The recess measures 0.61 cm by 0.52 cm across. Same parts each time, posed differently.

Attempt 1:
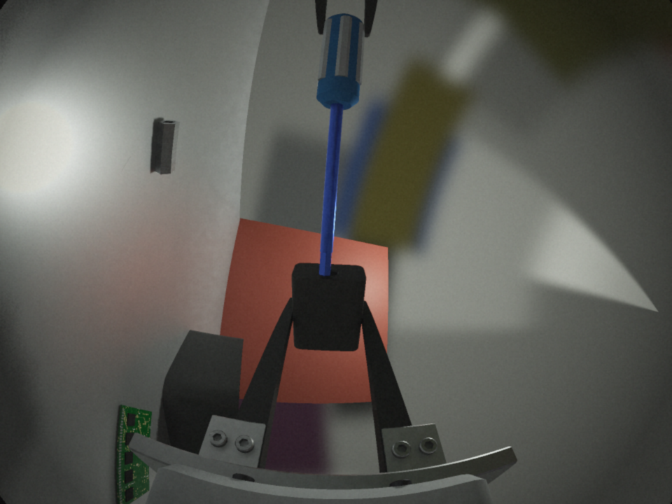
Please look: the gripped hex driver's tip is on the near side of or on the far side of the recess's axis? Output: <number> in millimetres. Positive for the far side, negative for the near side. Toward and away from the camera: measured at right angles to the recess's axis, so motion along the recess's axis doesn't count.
-5.7

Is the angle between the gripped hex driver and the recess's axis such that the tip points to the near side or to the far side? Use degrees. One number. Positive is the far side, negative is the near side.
-9

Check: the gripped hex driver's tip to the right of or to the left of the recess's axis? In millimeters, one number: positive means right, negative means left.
-3.0
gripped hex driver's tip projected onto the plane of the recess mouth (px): (324, 277)

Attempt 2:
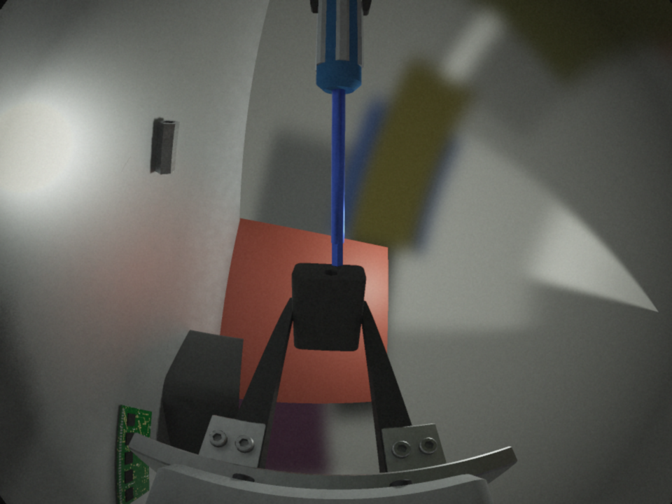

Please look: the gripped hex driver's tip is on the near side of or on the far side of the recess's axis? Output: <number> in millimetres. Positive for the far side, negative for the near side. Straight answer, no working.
-3.2

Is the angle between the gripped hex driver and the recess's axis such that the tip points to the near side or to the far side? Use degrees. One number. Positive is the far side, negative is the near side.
-1

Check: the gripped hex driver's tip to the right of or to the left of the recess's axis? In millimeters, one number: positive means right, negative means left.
2.3
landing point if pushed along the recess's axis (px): (336, 275)

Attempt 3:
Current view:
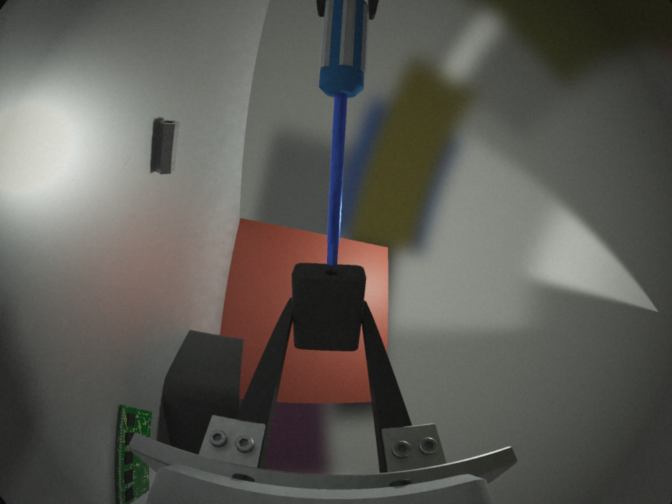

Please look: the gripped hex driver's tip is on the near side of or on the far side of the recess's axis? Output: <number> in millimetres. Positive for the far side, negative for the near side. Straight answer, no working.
0.0

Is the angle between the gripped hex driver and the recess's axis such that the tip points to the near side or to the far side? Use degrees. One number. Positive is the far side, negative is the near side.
0

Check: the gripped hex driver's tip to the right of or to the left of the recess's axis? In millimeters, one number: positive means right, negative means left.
0.0
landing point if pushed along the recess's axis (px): (331, 272)

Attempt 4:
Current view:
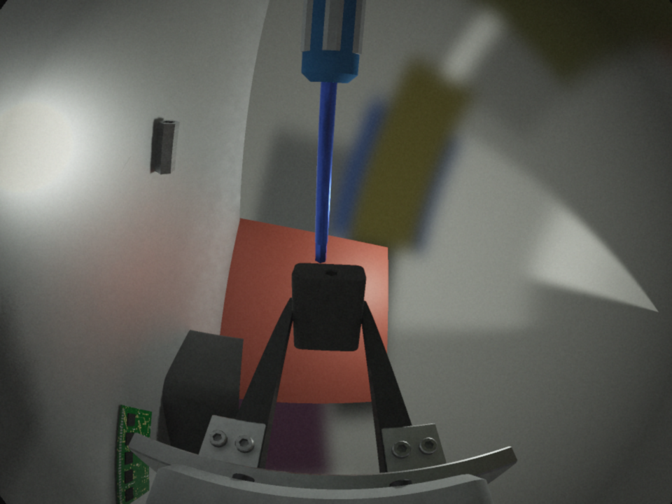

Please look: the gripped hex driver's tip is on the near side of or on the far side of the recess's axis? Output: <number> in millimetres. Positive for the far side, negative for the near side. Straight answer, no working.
0.4

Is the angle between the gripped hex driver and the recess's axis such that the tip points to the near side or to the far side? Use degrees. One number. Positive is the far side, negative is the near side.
18

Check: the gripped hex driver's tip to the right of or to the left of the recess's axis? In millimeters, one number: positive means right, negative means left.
-5.1
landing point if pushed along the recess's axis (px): (320, 271)

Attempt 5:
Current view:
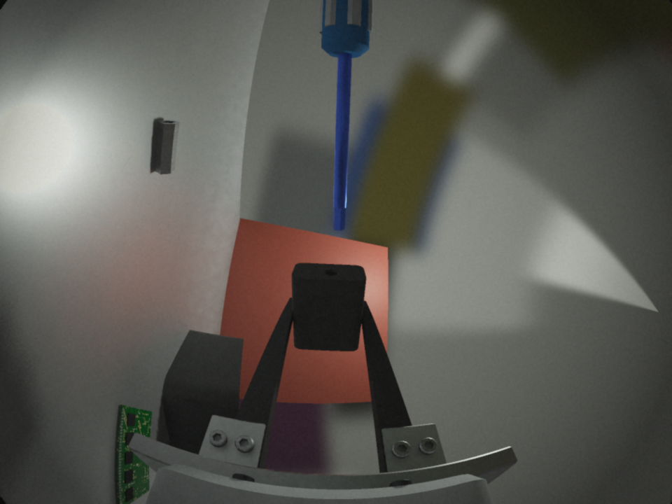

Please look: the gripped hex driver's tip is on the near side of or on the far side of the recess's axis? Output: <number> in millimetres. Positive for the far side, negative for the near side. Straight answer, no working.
2.7

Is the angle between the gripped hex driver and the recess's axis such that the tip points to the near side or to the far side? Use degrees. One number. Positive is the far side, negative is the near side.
9

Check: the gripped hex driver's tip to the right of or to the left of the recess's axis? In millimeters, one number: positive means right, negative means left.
2.2
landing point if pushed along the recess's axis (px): (336, 270)

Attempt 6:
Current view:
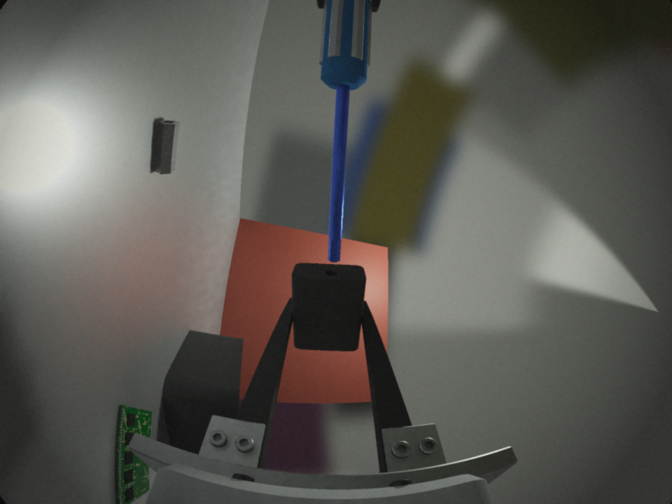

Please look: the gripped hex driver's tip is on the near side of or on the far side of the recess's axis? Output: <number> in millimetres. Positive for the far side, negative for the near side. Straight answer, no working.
-2.8

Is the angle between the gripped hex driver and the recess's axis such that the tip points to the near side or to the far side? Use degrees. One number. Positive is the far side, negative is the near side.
0

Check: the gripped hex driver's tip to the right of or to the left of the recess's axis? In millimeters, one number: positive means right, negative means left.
0.7
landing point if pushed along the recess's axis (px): (333, 275)

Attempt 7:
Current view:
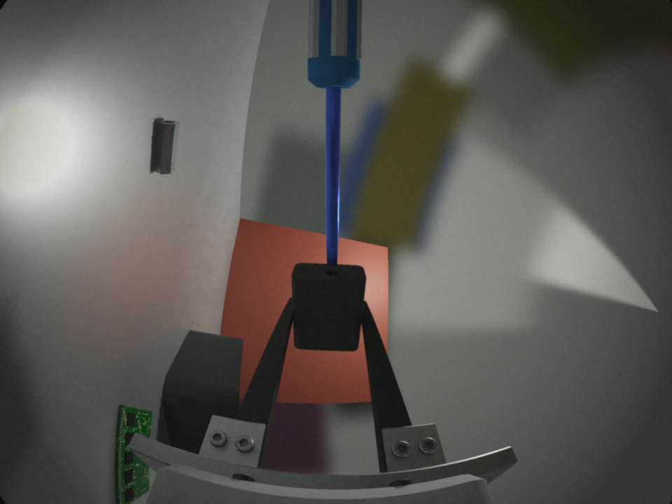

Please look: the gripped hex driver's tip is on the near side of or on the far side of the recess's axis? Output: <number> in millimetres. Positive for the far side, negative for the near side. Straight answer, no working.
0.2

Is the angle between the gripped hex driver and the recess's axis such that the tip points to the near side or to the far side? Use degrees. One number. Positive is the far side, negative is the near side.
12

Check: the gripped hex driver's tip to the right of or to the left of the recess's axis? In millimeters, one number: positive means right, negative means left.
0.0
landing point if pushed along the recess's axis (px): (331, 272)

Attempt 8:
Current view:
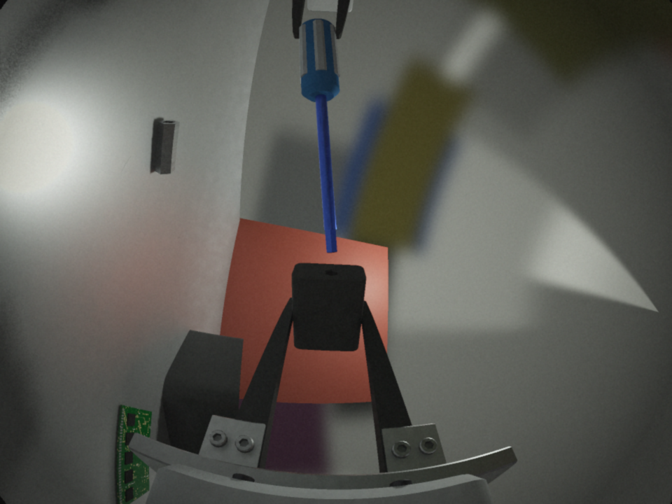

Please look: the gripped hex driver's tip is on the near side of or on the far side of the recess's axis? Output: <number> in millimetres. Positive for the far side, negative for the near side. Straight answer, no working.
0.0

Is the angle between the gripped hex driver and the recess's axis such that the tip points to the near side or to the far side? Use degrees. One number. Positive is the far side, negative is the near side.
-14

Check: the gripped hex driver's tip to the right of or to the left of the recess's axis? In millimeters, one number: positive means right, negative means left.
-0.2
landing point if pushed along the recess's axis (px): (331, 272)
